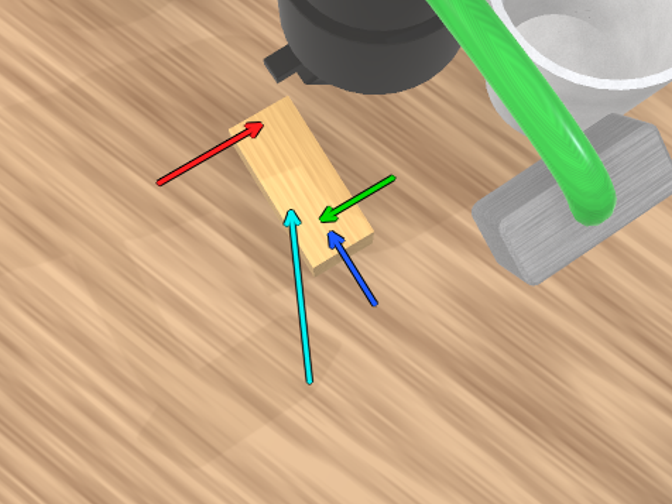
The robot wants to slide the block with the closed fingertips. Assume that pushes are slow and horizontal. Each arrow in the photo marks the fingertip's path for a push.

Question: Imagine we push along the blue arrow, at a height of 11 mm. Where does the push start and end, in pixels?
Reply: From (374, 303) to (331, 234)

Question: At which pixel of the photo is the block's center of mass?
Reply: (301, 187)

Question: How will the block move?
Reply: It slides along with almost no turn.
